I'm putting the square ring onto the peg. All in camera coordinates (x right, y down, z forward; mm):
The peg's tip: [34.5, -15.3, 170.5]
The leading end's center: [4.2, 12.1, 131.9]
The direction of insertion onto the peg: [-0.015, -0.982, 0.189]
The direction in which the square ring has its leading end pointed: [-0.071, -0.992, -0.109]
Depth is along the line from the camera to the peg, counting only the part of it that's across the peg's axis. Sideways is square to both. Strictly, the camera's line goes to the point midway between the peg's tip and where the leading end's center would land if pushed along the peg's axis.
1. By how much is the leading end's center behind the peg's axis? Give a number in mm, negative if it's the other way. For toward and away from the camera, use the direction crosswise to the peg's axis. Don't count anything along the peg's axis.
-36.5

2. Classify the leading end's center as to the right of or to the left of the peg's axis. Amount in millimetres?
26.2 mm left

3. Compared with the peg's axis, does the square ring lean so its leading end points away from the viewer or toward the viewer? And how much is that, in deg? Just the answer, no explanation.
17° toward
